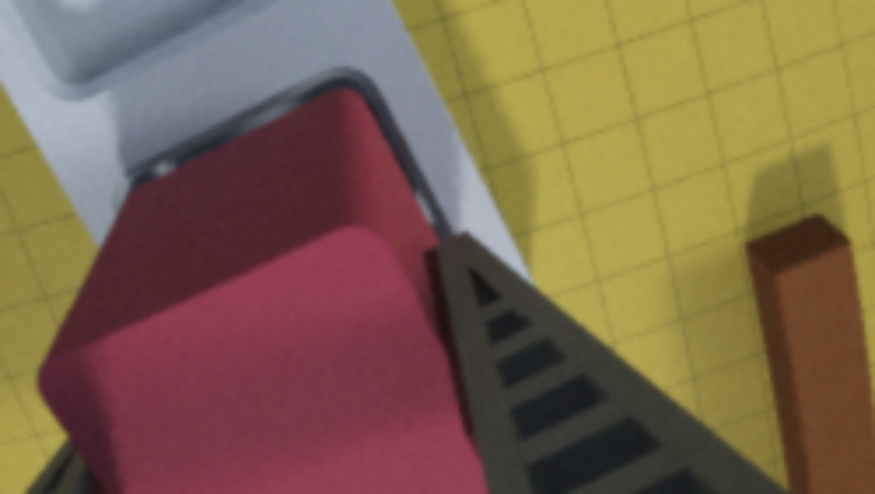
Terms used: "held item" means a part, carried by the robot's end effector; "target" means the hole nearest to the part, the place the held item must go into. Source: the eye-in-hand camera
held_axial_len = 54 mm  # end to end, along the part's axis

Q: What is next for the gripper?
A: It's lined up and straight, so slide it straight in.
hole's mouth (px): (295, 245)
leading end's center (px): (294, 253)
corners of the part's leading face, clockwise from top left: (113, 198), (353, 78), (471, 302), (242, 406)
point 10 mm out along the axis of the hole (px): (293, 271)
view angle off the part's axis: 23 degrees
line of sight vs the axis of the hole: 23 degrees
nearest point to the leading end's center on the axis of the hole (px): (294, 253)
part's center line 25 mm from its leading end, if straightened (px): (290, 328)
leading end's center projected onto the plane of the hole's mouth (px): (295, 245)
